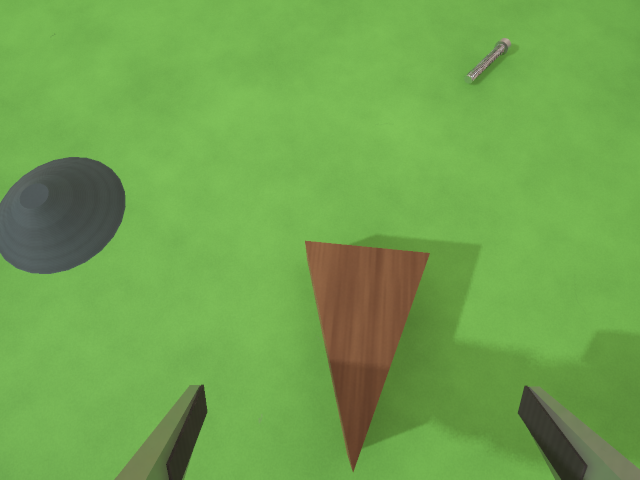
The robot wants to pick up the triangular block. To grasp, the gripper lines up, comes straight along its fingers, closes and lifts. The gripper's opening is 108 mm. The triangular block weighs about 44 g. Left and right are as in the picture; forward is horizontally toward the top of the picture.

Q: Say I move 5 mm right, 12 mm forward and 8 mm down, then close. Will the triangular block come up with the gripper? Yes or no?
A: No
